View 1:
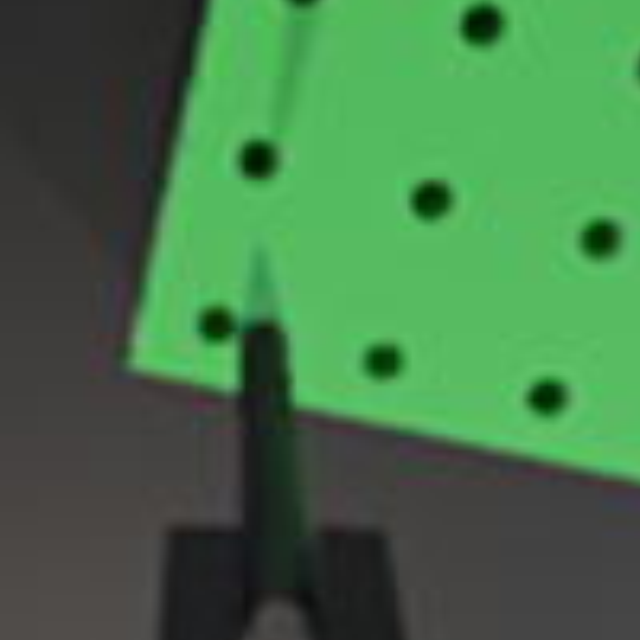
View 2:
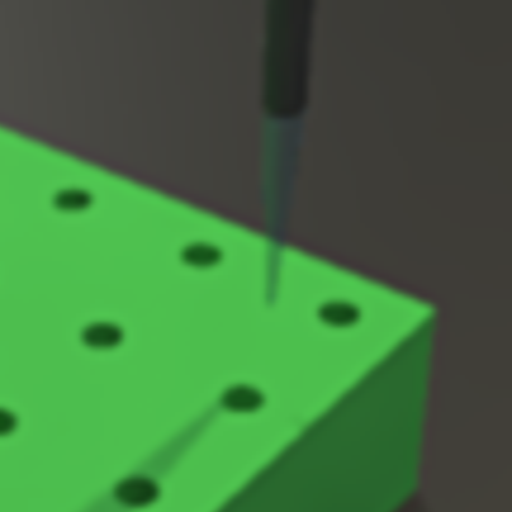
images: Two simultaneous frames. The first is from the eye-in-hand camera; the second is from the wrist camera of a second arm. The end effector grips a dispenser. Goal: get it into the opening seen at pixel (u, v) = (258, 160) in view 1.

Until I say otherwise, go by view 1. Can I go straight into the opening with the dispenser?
No. Shift the dispenser 1 mm to the right and 10 mm toward the viewer. Then slide it straight in.
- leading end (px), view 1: (259,251)
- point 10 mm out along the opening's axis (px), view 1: (260,179)
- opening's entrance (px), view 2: (242,399)
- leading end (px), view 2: (270,305)
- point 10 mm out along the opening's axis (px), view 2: (244,343)
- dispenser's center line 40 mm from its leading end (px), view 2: (286,56)
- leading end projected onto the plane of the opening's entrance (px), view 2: (268,358)
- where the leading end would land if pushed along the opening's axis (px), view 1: (257,231)

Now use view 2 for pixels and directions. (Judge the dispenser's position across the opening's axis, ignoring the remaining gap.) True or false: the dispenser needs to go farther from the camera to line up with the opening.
False

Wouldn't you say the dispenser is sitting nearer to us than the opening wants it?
No
